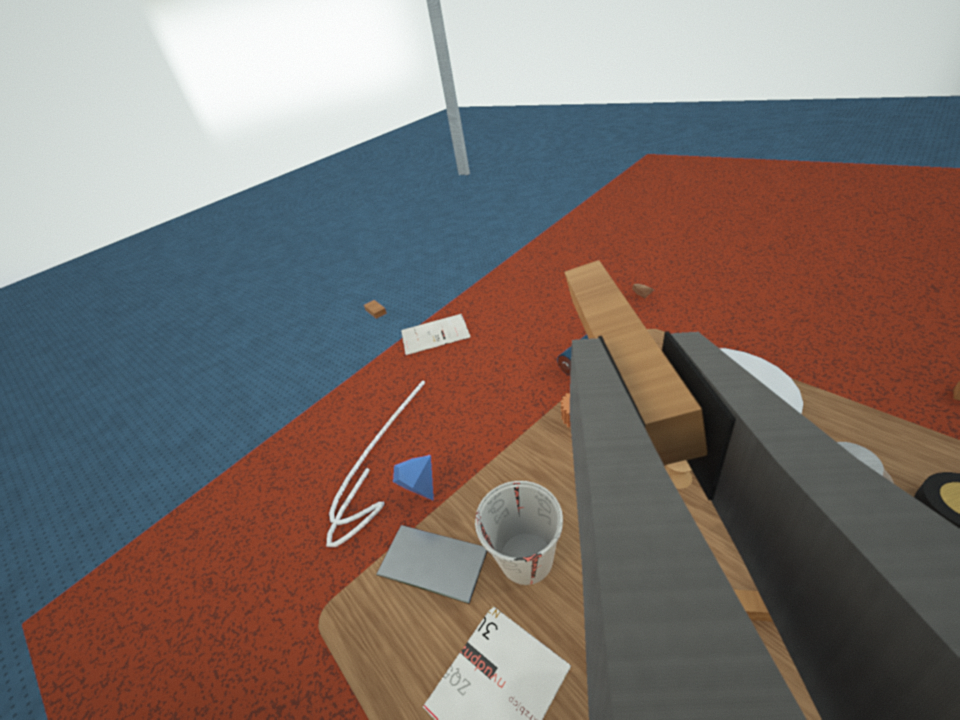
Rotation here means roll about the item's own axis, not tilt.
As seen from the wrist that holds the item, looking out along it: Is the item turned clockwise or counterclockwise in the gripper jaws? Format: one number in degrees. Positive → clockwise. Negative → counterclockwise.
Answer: -16

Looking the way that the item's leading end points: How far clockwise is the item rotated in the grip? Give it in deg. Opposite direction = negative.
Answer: -16

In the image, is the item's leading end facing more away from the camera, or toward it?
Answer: away
